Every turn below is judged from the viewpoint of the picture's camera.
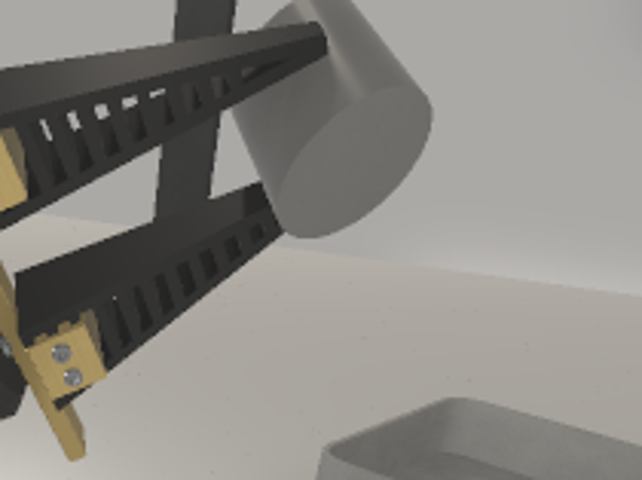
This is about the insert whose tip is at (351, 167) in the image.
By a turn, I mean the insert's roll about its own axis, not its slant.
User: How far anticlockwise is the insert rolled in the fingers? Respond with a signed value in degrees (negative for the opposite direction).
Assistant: 23
